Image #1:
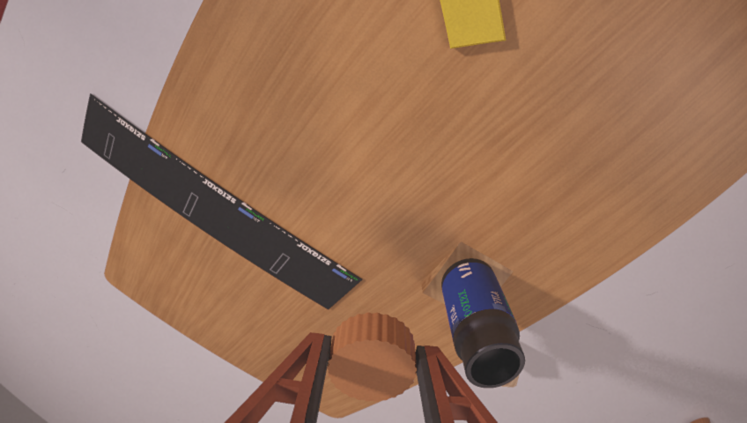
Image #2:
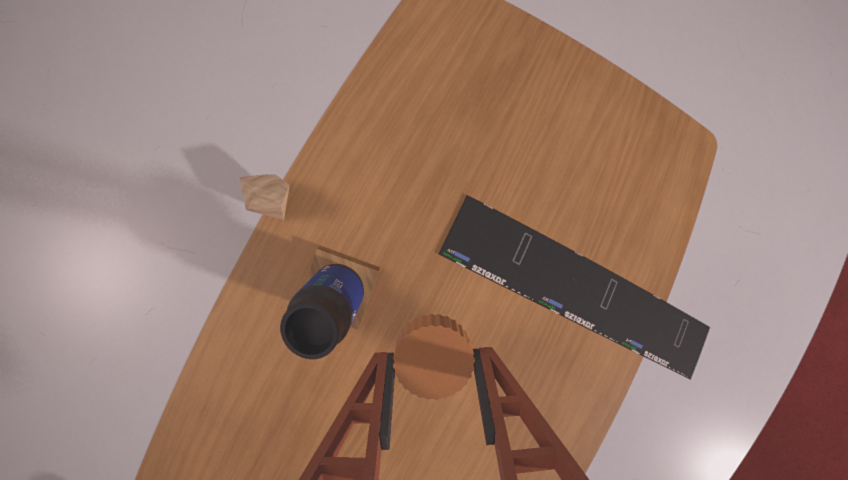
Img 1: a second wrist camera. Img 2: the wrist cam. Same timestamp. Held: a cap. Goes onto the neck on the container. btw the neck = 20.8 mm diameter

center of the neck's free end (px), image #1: [495, 367]
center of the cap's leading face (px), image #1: [373, 344]
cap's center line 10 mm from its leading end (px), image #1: [372, 367]
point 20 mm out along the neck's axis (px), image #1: [509, 411]
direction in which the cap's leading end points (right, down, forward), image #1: [0.03, -0.39, 0.92]
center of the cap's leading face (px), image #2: [433, 349]
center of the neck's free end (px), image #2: [308, 331]
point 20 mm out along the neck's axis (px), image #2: [293, 354]
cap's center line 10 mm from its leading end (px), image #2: [433, 361]
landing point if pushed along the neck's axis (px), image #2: [433, 347]
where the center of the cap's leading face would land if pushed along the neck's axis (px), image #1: [373, 341]
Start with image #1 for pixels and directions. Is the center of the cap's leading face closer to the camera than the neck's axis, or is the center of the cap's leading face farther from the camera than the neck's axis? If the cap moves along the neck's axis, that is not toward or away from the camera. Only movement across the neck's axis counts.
closer
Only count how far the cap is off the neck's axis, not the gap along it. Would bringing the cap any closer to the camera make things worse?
Yes
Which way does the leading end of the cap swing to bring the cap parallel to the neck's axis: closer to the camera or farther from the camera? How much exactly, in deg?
farther, 1°
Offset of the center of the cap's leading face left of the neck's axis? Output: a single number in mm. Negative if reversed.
37.3
